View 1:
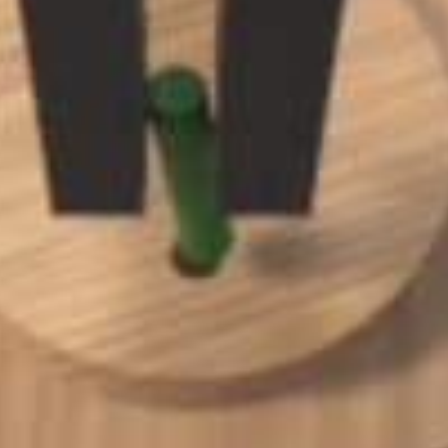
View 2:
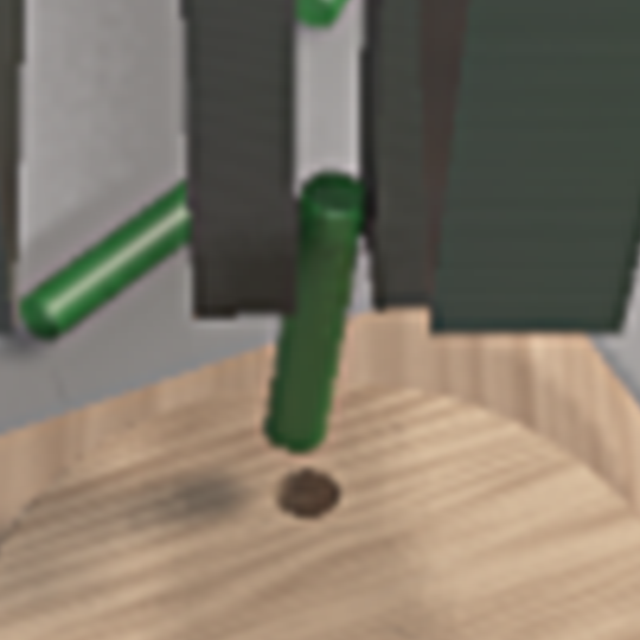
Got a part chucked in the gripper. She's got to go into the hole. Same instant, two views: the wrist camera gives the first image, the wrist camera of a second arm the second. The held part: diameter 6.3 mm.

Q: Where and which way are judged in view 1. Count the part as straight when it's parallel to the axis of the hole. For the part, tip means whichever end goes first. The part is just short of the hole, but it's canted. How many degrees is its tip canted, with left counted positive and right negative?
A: -7°
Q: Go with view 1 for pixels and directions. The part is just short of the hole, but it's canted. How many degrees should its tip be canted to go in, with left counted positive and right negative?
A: +7°
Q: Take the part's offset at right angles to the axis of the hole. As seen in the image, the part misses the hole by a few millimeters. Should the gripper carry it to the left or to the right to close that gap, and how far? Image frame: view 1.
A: To the left, 1.2 mm
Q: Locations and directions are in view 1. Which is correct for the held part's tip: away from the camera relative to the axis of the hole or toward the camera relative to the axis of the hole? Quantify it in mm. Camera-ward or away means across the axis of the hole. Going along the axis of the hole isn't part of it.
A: Toward, 1.6 mm
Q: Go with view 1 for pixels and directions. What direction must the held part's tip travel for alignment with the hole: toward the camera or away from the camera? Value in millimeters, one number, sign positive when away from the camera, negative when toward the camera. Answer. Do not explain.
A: 1.6
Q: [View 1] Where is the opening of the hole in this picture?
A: (197, 255)
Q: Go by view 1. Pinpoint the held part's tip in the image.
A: (207, 240)
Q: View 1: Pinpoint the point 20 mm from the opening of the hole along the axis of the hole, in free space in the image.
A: (198, 170)
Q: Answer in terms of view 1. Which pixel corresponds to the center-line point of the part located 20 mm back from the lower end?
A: (188, 150)
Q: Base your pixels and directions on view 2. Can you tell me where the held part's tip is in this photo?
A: (294, 433)
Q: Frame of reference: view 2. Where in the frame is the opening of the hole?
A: (306, 493)
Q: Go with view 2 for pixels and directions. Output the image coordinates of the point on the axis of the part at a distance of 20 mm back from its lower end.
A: (320, 283)
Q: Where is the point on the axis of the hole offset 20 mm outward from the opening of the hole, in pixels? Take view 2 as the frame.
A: (308, 348)
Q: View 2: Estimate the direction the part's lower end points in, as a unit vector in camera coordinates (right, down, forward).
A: [-0.10, 0.68, 0.72]
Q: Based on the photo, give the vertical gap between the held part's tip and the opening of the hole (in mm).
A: 6.9 mm
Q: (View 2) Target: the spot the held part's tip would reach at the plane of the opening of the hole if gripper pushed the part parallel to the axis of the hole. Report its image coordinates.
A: (294, 482)
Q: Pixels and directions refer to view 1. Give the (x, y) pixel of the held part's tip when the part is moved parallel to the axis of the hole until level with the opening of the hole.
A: (206, 267)
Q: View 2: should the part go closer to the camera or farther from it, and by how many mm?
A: closer to the camera, 1.5 mm
